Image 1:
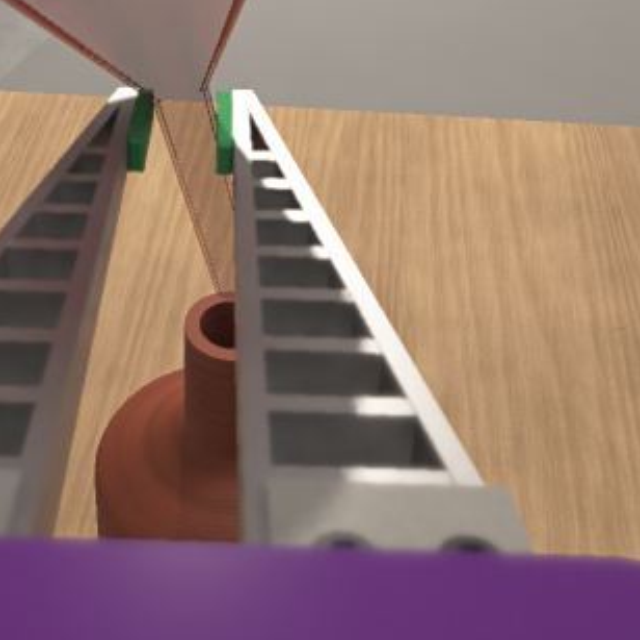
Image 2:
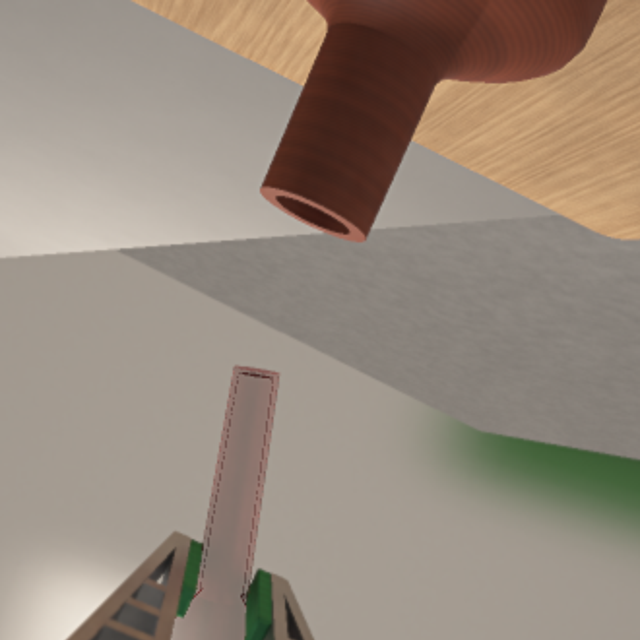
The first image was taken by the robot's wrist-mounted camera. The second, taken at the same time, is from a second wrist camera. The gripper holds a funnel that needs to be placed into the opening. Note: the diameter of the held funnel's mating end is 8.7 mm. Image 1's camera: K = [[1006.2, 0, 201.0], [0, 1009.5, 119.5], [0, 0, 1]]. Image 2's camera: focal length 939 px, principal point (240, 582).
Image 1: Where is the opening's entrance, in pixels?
(234, 324)
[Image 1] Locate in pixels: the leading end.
(236, 286)
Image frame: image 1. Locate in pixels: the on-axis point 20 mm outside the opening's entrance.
(237, 242)
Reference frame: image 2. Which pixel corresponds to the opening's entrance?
(312, 215)
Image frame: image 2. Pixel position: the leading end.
(257, 370)
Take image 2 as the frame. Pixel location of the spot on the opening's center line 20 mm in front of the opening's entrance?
(262, 330)
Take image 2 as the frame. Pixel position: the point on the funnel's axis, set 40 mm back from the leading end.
(217, 620)
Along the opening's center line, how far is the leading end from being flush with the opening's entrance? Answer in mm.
27 mm
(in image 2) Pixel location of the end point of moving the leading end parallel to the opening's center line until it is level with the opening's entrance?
(334, 195)
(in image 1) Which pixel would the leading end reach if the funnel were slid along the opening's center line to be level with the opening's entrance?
(230, 403)
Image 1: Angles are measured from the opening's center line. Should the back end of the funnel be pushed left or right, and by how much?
Right, 16°
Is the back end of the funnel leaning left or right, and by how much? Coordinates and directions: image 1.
Left, 16°
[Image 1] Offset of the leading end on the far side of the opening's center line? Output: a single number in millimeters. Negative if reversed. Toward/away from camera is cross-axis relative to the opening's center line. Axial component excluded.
-20
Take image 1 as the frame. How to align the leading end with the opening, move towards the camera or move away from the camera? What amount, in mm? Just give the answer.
away, 20 mm
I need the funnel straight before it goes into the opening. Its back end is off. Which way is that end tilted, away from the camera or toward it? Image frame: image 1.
Away from the camera.
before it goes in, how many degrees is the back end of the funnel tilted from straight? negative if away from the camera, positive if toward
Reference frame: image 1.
-5°
